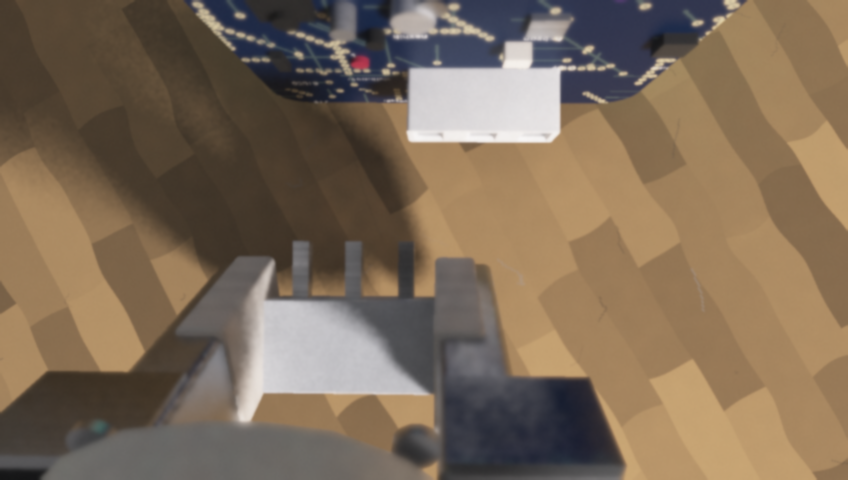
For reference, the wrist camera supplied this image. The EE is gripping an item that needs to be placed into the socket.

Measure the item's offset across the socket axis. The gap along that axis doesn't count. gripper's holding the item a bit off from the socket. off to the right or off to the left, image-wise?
to the left
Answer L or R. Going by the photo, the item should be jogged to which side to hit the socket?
R
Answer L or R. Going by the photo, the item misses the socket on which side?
L
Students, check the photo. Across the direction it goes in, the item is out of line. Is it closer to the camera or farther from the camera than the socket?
Farther
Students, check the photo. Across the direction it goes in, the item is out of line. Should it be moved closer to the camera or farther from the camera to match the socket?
Closer
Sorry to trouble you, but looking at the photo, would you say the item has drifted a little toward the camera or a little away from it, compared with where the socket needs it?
away
